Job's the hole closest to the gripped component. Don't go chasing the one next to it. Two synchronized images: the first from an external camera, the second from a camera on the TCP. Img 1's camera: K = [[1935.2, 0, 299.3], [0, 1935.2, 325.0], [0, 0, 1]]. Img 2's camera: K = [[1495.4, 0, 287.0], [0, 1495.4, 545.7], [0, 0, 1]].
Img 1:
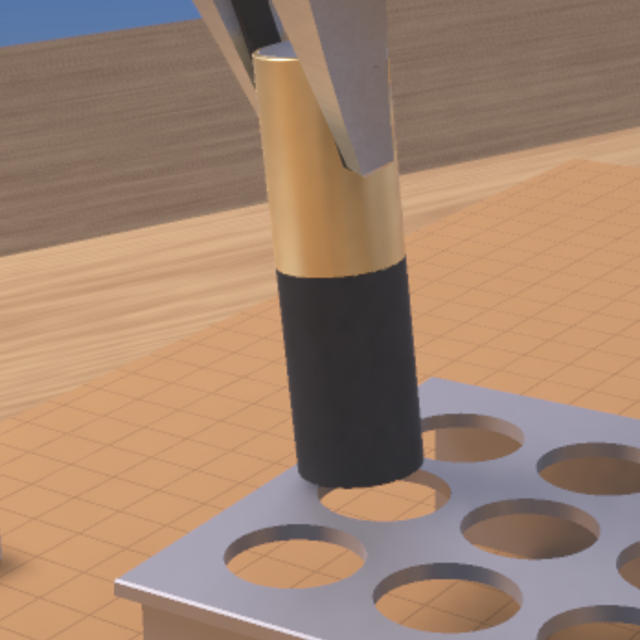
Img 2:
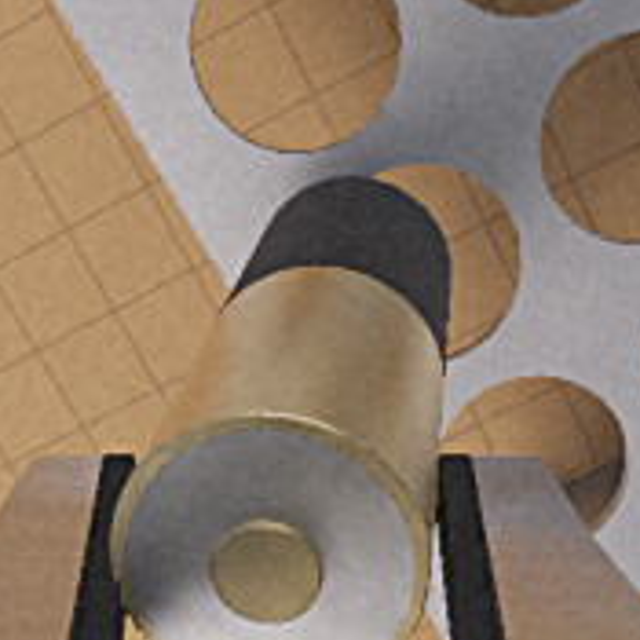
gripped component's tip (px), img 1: (361, 466)
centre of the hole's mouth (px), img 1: (384, 492)
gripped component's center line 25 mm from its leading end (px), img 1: (346, 322)
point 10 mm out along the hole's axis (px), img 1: (383, 435)
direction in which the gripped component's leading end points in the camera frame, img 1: [0.10, 0.95, 0.29]
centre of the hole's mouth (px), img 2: (420, 267)
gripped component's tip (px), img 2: (353, 274)
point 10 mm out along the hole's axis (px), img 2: (424, 289)
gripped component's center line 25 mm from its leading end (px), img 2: (331, 348)
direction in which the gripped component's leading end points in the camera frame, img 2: [0.12, -0.43, 0.89]
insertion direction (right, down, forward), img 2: [0.04, -0.39, 0.92]
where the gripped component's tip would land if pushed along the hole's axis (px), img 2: (353, 270)
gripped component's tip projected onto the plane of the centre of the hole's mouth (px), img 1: (361, 476)

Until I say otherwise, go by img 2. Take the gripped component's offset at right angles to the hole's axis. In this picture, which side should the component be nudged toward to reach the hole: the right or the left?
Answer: It should be nudged toward the right.

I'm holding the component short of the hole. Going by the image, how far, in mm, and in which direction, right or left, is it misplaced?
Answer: 7.2 mm, left

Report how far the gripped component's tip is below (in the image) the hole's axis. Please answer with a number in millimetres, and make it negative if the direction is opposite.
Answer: 0.4

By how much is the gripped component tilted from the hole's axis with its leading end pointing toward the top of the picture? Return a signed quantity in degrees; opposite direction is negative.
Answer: 3

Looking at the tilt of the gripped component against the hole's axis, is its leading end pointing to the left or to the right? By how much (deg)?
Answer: 5° right

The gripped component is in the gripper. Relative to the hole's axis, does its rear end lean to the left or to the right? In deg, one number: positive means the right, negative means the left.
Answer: -5

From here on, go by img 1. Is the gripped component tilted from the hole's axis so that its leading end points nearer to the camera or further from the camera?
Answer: nearer
